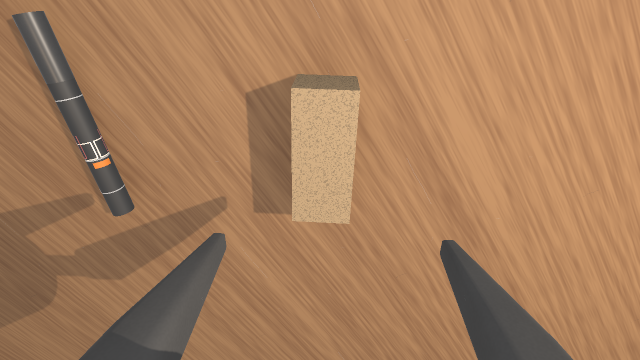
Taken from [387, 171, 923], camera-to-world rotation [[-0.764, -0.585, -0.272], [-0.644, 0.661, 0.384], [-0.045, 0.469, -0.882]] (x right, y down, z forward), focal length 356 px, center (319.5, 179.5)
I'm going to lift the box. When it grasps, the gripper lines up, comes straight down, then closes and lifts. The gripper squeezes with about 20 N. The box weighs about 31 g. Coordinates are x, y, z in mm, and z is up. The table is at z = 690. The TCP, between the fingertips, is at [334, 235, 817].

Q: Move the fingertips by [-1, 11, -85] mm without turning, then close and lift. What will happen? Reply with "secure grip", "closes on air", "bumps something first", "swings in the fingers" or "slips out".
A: closes on air

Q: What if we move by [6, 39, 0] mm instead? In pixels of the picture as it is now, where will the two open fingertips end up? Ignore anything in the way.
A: [163, 288] and [357, 295]

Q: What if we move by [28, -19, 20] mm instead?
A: [158, 191] and [443, 198]

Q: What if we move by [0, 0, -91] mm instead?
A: [267, 146] and [401, 149]

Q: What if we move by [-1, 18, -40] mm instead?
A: [230, 212] and [393, 217]
